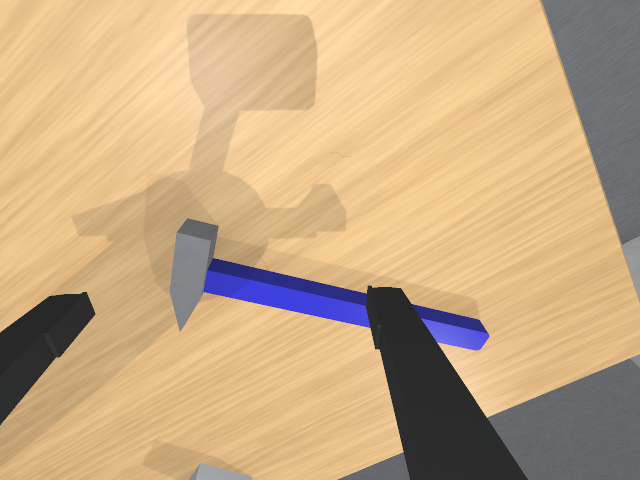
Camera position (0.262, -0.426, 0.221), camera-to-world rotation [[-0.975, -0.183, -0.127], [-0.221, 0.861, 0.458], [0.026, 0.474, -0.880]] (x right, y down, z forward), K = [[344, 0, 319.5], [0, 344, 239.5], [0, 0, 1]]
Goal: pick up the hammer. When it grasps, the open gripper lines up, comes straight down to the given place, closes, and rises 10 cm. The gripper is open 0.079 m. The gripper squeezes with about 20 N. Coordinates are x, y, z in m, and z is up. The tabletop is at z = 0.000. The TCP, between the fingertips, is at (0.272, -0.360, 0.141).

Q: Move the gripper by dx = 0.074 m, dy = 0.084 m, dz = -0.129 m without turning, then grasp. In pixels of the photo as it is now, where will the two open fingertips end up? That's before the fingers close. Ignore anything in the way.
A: (92, 262) and (205, 259)

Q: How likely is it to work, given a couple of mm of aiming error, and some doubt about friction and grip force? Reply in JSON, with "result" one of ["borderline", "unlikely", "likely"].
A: {"result": "unlikely"}

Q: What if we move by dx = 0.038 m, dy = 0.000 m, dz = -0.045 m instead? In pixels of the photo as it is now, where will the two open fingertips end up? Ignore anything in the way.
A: (52, 213) and (256, 209)

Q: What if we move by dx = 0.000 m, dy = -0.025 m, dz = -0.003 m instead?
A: (91, 219) and (391, 214)

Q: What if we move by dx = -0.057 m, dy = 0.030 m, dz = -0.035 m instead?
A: (280, 325) and (459, 321)

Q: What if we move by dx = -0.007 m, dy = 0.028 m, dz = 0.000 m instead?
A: (122, 373) and (363, 367)

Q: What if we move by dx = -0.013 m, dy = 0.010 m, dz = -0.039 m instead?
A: (182, 267) and (377, 263)

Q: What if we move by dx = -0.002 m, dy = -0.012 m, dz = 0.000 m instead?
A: (94, 269) and (384, 263)
